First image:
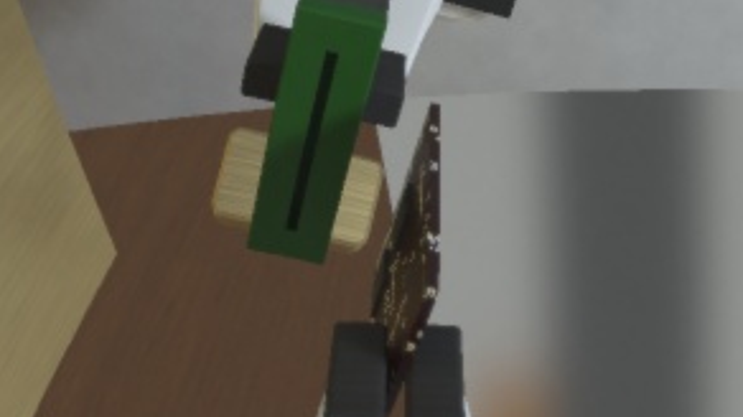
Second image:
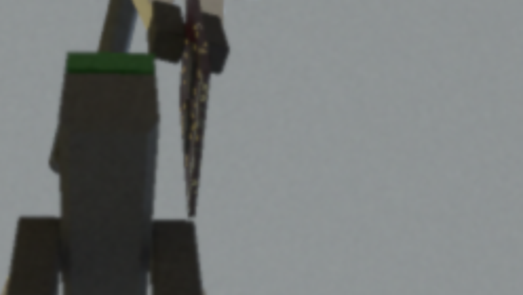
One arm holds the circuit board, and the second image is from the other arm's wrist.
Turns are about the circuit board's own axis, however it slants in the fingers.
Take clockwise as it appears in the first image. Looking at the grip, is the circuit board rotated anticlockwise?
No

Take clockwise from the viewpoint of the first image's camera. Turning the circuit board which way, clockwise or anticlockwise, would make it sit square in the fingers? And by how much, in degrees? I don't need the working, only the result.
Anticlockwise, 13.2°

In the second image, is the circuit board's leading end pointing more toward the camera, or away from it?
Toward
